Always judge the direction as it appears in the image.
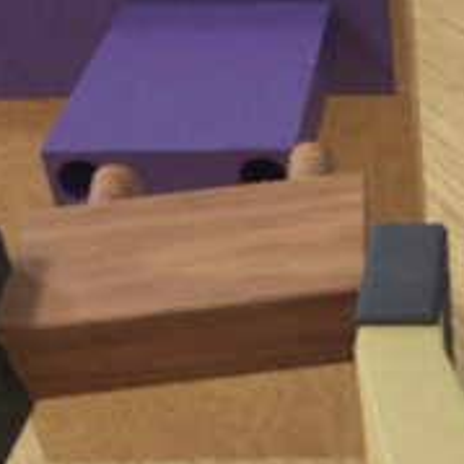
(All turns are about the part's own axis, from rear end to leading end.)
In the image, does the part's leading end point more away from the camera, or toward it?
away

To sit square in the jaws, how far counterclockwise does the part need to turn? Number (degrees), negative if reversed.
-4
